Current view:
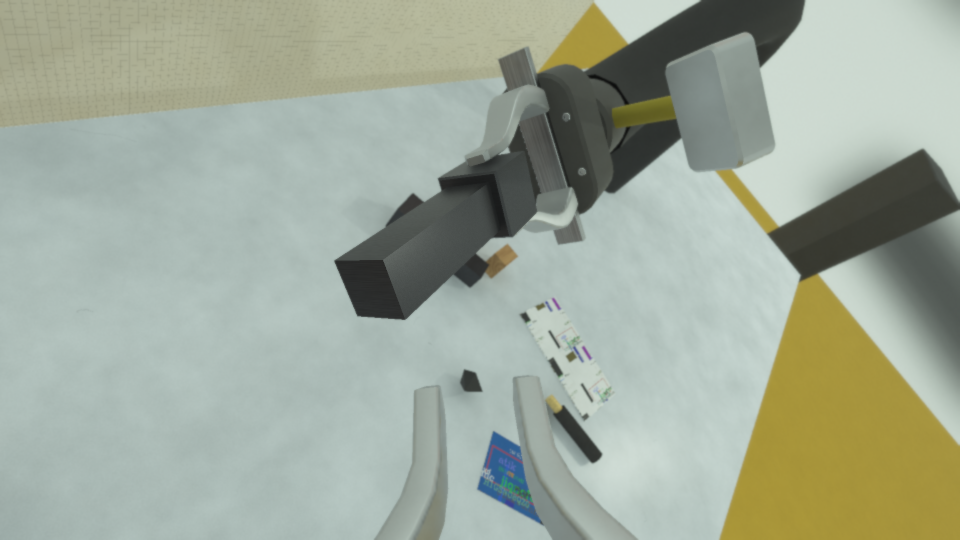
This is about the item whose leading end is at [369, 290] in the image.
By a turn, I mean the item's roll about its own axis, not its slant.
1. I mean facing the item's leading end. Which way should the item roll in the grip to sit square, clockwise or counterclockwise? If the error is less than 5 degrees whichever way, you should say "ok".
counterclockwise
